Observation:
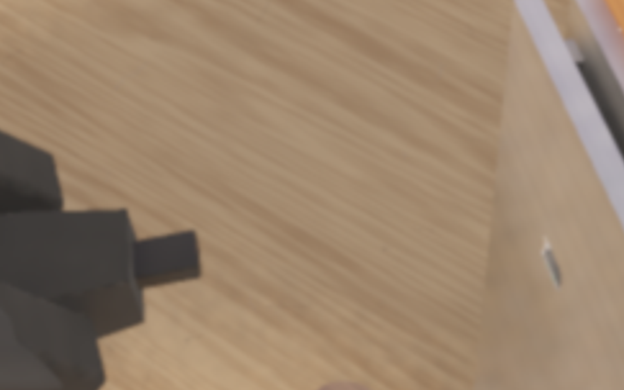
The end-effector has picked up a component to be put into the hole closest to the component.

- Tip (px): [198, 253]
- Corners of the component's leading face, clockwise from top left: [194, 226], [199, 241], [202, 280], [197, 265]
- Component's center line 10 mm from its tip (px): [73, 277]
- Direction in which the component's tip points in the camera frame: [0.98, -0.18, -0.06]
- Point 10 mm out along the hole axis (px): [436, 281]

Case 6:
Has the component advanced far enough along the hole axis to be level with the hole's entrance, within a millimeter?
No
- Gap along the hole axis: 30 mm
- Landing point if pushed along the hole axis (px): [565, 197]

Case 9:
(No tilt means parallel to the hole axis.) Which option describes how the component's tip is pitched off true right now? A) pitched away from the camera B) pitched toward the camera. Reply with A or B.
B

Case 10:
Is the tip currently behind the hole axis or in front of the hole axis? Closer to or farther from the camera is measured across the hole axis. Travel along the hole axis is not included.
In front

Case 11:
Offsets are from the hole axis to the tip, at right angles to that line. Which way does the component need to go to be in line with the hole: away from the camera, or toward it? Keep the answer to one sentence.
It needs to go away from the camera.
